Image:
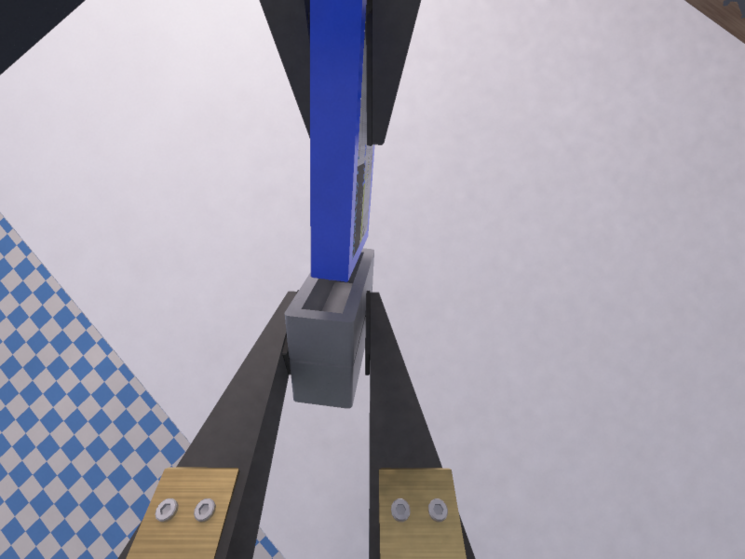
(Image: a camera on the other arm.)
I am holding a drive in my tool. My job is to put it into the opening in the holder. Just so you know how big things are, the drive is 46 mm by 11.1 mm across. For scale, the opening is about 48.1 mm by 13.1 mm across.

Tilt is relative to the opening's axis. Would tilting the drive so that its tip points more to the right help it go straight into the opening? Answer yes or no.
yes
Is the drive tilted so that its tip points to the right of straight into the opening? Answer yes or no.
no
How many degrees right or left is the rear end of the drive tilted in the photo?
2° right.
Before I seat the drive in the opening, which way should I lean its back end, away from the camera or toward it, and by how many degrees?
Toward the camera, by 4 degrees.
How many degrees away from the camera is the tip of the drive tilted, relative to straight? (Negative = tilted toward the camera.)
-4°
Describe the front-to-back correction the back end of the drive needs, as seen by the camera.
Leaning toward the camera
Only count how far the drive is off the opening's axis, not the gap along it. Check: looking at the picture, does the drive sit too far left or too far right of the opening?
Too far right
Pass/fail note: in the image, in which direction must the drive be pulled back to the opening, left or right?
Left
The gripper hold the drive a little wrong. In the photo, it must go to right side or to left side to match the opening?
Left side
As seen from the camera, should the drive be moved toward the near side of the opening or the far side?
far
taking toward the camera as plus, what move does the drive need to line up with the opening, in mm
-2.8 mm
